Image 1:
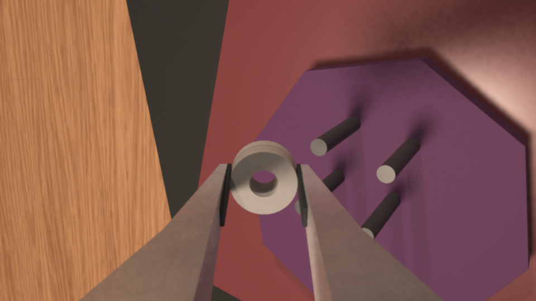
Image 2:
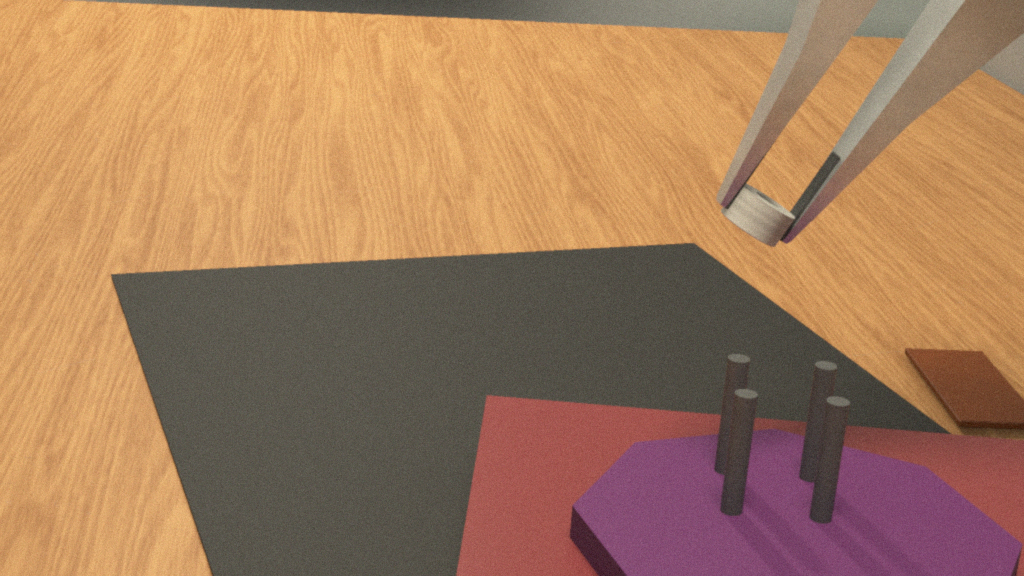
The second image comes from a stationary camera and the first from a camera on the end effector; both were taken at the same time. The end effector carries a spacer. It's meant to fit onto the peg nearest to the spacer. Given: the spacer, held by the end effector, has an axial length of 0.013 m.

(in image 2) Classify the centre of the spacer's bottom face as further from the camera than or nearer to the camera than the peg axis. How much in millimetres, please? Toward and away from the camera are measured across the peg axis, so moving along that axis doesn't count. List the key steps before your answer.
Image 2: leading end at [747, 228], peg at [738, 358]
Image 1: leading end at [263, 170], peg at [318, 147]
Let g be the gap along the axis, d the offset away from image 2's camera, and s the offset to the right in image 2
s ≈ -2.7 mm
In image 2 it looks 46.4 mm out along the axis: 0.93 g + 0.37 d = 46.4
In image 1 it looks 21.2 mm out along the axis: 0.48 g - 0.76 d - 0.44 s = 21.2
Solving: g = 48.2 mm, d = 4.1 mm
Answer: Further, 4.1 mm

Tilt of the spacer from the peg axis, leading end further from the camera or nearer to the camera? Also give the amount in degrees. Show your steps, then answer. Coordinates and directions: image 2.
If it were straight, the spacer would be seen about 73° from end-on
It's seen about 83° from end-on
Its back end leans 83 - 73 = 10° further from the camera, so its leading end points nearer to the camera
Answer: Nearer, 10°

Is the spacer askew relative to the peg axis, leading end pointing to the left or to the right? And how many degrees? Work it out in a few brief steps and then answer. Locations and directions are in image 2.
Leading end at [747, 228]
10 mm back along its center line: [763, 205]
If it were straight, that would be at [750, 202]
The difference has a component of 13.0 px to the right
At about 2.83 px/mm, that's 13.0 / 2.83 = 4.6 mm
Its back end leans asin(4.6 / 10) = 27° that way, so its leading end points to the left
Answer: Left, 27°
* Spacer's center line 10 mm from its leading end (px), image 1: [263, 181]
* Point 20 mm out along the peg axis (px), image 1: [299, 160]
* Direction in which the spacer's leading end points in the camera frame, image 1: [0.00, -0.34, 0.94]
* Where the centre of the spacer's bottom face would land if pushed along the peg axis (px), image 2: [732, 353]
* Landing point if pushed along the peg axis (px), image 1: [316, 137]
